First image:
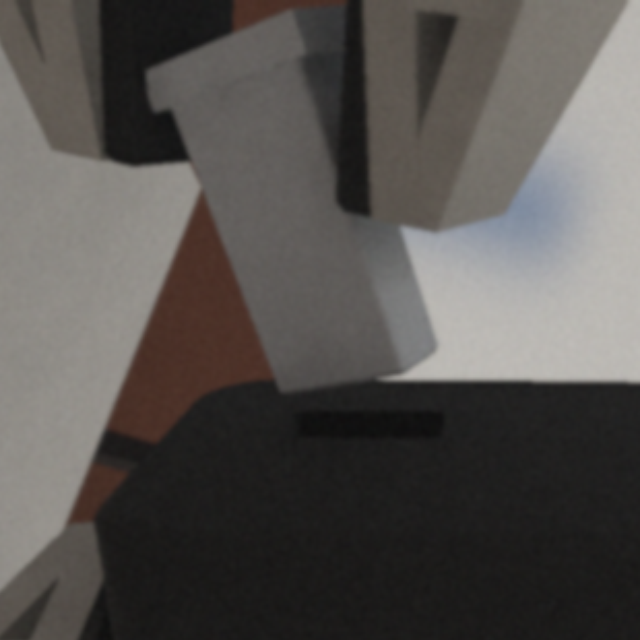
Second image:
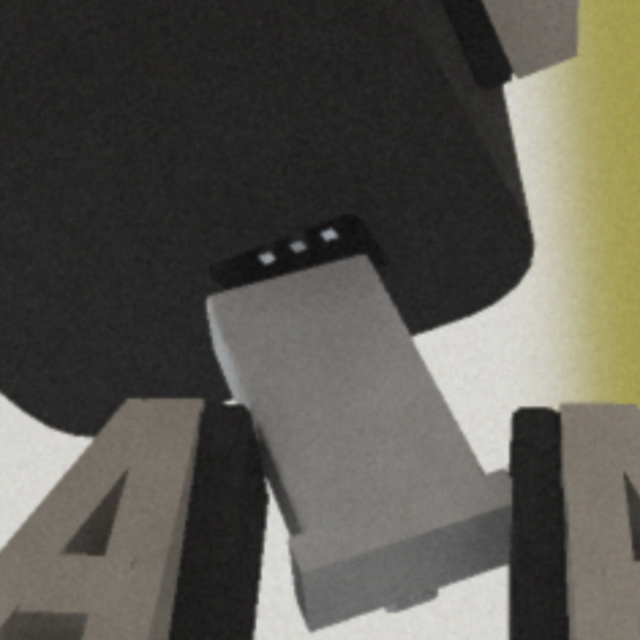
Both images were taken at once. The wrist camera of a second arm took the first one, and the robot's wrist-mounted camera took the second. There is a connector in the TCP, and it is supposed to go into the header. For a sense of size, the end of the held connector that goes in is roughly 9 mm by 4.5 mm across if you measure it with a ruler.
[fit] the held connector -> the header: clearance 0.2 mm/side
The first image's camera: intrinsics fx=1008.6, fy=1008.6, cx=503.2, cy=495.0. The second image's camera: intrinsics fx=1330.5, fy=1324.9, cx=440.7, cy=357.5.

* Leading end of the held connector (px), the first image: (360, 373)
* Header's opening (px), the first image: (365, 424)
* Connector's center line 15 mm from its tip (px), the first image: (267, 108)
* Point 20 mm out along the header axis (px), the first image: (346, 66)
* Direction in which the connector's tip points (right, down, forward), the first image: [0.28, 0.90, 0.34]
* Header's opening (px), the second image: (299, 266)
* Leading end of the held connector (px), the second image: (289, 300)
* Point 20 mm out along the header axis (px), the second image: (315, 578)
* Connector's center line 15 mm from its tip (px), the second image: (387, 509)
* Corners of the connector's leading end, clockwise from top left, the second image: (203, 293), (366, 249), (368, 308), (213, 351)
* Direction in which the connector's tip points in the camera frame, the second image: [-0.38, -0.68, 0.62]
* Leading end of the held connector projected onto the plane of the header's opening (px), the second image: (287, 252)
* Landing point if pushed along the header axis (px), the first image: (363, 431)
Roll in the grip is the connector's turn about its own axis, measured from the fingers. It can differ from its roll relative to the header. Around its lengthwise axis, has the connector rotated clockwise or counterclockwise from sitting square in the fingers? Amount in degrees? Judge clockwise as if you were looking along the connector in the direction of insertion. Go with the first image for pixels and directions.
Clockwise, 1°
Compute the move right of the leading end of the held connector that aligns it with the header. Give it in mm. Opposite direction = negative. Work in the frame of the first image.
0
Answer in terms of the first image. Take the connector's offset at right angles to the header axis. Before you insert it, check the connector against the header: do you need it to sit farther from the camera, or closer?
Farther
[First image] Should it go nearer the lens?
No
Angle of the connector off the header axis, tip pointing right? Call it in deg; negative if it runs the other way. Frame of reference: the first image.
16
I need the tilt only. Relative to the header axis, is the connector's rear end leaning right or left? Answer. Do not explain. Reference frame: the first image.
Left
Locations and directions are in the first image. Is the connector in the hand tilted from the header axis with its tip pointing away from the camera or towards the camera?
Towards
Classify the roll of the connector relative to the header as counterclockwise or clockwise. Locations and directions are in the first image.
Clockwise
